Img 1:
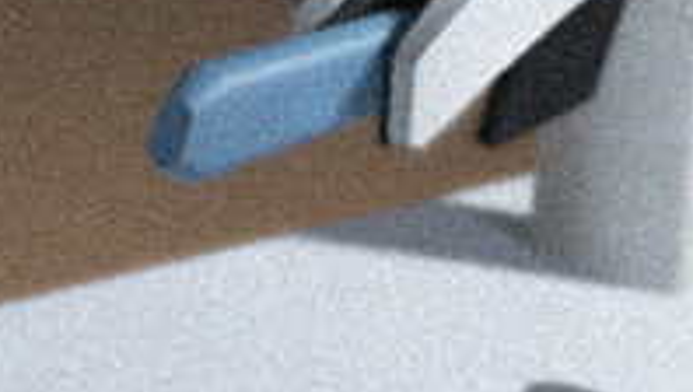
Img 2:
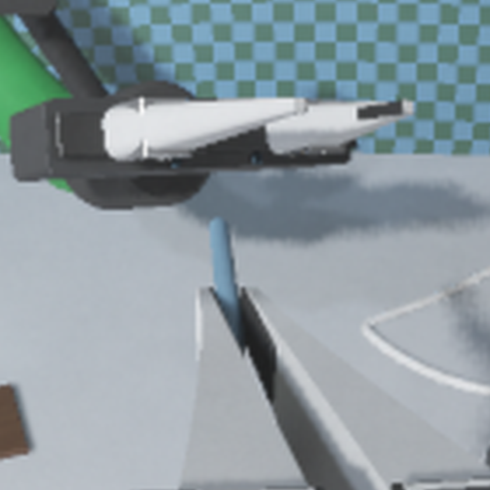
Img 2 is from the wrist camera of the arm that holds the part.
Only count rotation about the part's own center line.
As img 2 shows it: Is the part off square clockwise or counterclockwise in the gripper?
counterclockwise
